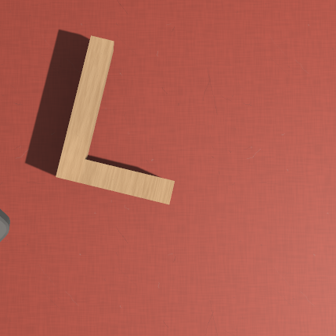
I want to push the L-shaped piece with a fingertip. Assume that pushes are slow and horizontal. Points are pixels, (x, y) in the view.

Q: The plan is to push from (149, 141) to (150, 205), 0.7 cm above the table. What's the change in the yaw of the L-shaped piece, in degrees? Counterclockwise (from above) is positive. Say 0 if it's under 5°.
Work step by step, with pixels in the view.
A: In the view, it goes mostly down.
The center of mass is at (101, 138).
The push's line passes right of the center of mass.
Pushing down, right of the center of mass, turns it clockwise.
Answer: -23
